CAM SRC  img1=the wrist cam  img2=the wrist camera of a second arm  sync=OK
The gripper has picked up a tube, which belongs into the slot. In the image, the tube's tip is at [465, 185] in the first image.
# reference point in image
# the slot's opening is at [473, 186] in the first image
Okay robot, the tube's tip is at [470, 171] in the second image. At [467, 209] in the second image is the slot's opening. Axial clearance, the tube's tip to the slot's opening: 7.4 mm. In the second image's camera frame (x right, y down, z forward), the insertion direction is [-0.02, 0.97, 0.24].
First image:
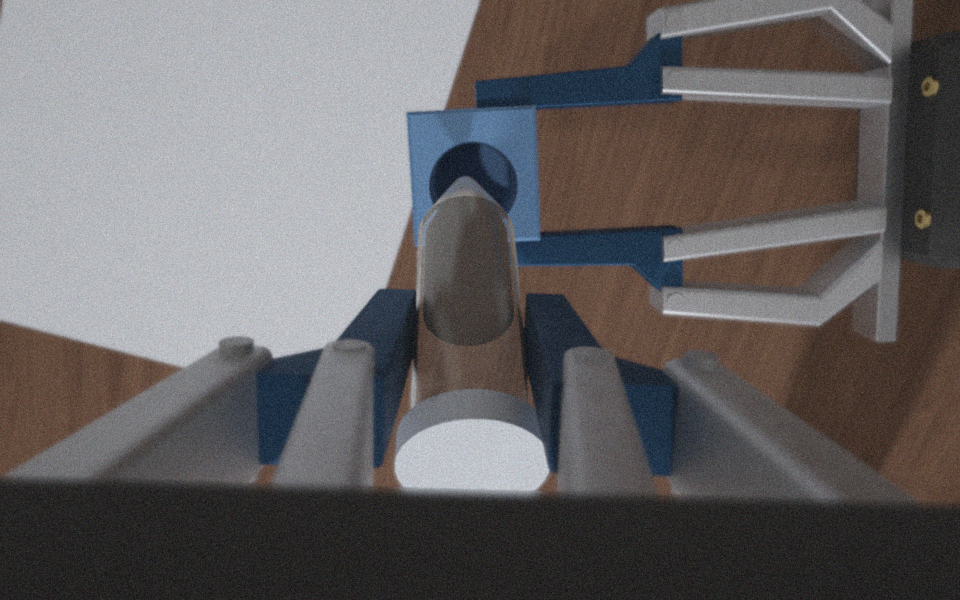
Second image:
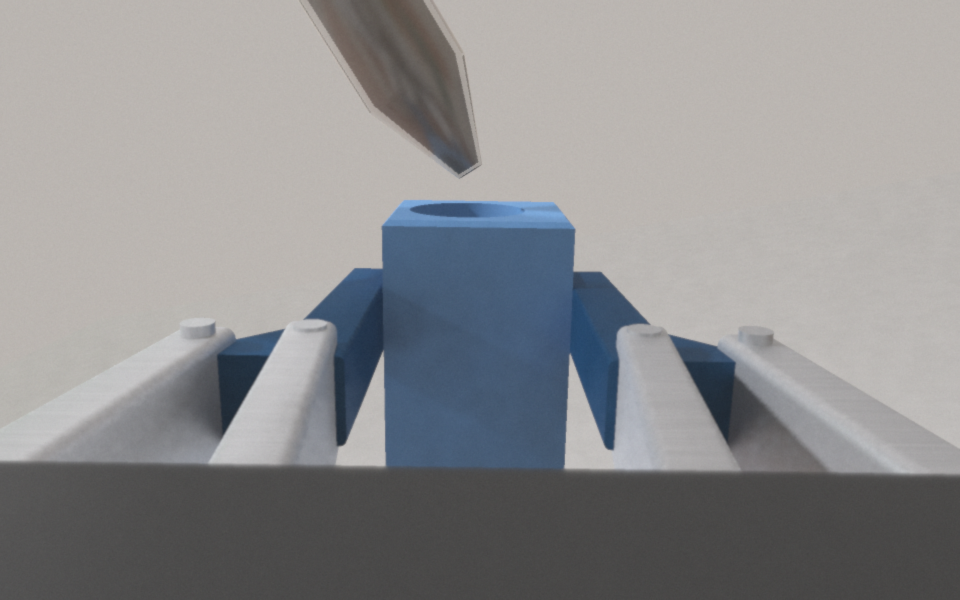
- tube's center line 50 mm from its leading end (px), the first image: [469, 327]
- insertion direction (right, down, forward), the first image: [-0.02, -0.18, 0.98]
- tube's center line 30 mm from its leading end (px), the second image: [388, 37]
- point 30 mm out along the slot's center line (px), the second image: [469, 52]
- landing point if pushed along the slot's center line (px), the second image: [470, 208]
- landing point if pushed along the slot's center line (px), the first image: [465, 184]

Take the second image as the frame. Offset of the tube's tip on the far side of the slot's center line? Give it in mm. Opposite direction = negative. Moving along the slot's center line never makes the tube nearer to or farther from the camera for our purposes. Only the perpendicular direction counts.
2.1

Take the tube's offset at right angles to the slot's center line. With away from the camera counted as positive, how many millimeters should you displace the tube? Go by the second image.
-2.1 mm

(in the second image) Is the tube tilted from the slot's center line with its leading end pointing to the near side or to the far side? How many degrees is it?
near side, 1 degree

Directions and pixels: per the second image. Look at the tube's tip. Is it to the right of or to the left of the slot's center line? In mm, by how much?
right, 0.5 mm

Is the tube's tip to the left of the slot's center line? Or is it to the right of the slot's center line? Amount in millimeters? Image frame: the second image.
right, 0.5 mm

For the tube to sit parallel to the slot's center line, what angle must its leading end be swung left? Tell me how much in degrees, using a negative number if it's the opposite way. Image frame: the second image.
33
